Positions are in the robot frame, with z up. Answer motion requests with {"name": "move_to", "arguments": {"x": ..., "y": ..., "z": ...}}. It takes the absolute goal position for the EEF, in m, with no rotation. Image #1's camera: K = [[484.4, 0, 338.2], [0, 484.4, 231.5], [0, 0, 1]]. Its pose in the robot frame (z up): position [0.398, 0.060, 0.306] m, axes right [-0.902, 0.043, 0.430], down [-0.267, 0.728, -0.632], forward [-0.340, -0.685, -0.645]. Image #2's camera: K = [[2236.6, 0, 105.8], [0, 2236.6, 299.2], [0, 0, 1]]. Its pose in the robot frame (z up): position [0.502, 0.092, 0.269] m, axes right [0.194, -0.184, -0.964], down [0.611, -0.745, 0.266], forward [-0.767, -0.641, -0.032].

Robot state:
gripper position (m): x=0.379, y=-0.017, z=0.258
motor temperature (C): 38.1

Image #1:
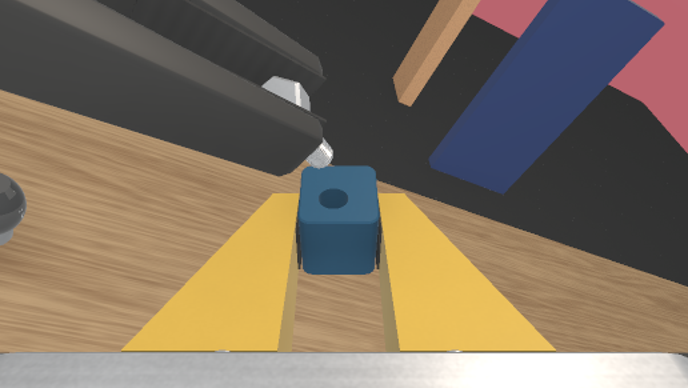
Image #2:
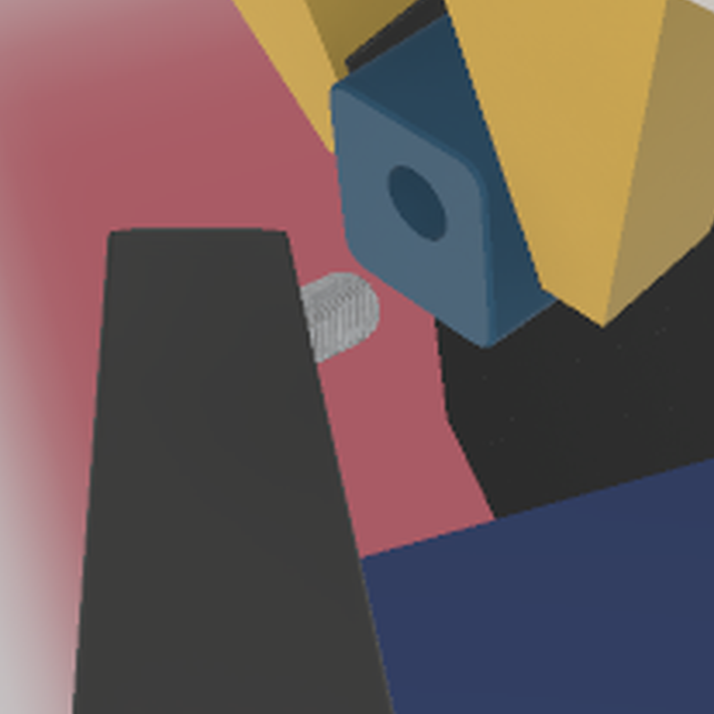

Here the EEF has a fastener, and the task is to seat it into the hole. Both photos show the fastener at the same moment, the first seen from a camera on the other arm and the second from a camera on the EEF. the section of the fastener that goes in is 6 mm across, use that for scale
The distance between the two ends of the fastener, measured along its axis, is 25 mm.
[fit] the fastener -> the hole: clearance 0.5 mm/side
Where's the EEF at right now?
x=0.379, y=-0.017, z=0.258

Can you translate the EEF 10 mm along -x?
{"name": "move_to", "arguments": {"x": 0.369, "y": -0.017, "z": 0.258}}

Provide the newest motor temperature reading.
38.1 C

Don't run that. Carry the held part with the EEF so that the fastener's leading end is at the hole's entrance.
{"name": "move_to", "arguments": {"x": 0.372, "y": -0.014, "z": 0.250}}
